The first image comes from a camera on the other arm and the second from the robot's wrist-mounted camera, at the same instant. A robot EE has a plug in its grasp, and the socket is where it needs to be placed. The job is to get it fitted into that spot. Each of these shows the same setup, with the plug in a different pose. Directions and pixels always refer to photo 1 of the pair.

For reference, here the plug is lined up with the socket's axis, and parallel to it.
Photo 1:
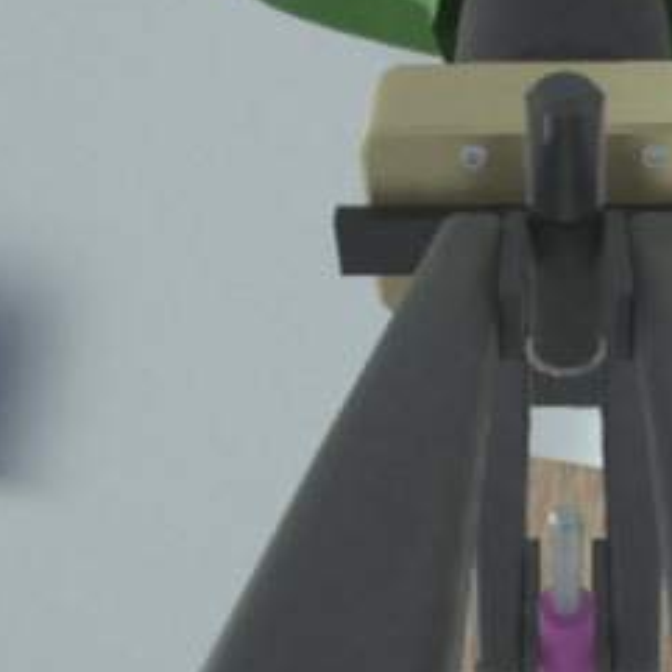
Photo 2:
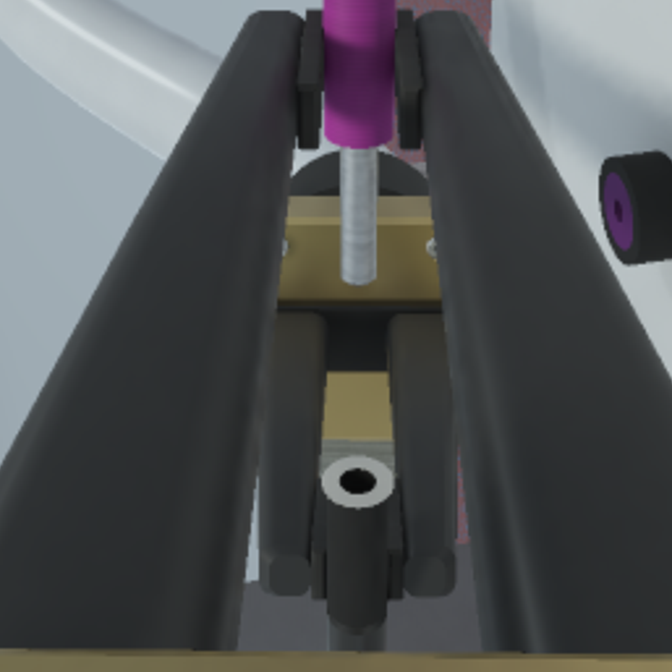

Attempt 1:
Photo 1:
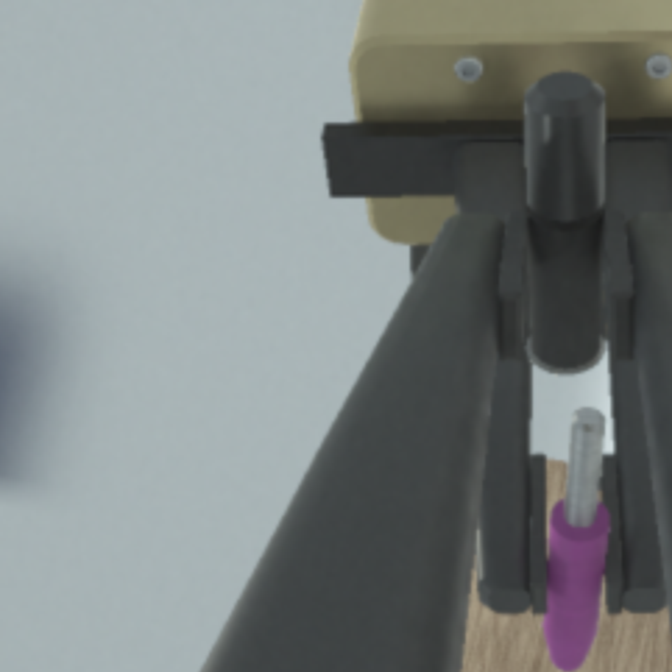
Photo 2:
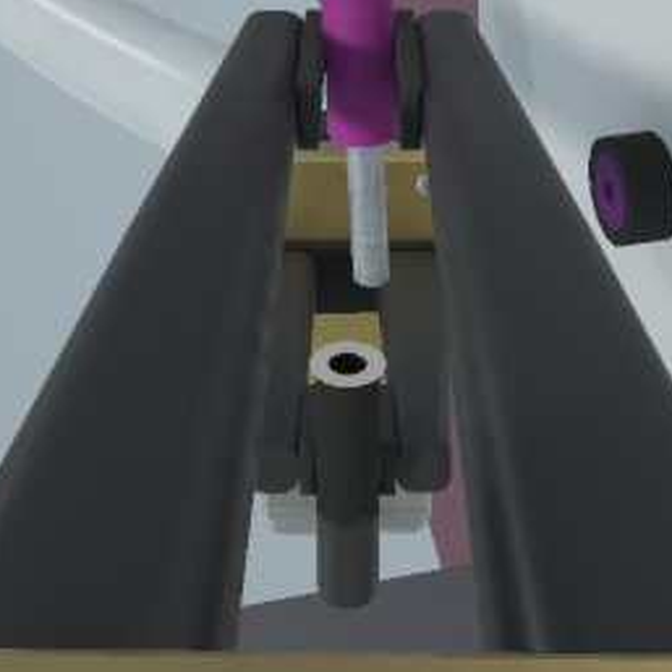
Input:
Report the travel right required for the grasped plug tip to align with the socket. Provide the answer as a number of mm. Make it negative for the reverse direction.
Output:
-2.7

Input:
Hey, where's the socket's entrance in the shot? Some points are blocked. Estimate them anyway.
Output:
(565, 347)

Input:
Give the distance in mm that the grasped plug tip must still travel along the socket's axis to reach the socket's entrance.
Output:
11.2 mm
